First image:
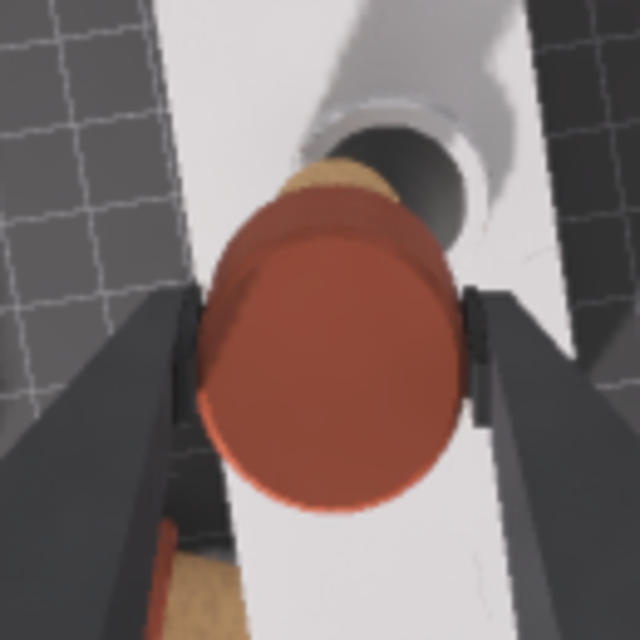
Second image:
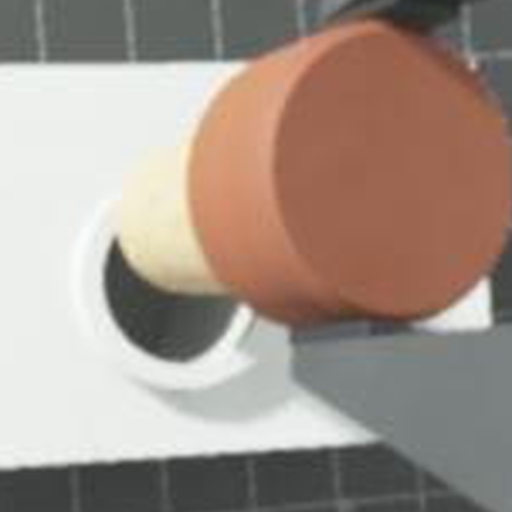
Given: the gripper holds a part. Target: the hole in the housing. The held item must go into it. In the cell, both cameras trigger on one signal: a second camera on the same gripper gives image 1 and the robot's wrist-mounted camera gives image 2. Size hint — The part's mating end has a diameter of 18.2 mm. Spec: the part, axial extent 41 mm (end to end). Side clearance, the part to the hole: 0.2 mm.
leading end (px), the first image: (335,230)
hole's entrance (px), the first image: (388,201)
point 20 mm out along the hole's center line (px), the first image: (394,295)
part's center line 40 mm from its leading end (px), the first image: (331,369)
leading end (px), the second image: (183,218)
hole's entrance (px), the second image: (184,280)
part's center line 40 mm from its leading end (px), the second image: (392,173)
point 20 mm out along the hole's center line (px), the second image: (238,266)
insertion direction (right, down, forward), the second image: [-0.22, 0.03, 0.97]
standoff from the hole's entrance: 3.5 mm
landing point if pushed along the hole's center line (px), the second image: (175,222)
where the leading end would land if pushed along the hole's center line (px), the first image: (335,214)
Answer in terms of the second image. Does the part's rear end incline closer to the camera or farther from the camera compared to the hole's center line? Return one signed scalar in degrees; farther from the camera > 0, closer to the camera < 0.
9.8
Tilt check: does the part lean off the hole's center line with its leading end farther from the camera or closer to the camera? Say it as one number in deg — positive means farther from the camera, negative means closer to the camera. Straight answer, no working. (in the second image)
-9.8
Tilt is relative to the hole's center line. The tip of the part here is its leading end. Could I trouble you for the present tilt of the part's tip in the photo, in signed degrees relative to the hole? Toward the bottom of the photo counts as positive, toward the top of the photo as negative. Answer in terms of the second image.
-3.8°
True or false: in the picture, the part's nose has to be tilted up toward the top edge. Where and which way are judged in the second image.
False
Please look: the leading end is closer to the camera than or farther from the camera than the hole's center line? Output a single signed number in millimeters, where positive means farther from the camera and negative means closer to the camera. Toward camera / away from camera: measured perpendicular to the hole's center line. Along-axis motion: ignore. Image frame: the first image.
1.4
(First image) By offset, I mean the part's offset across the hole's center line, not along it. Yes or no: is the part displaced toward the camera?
No
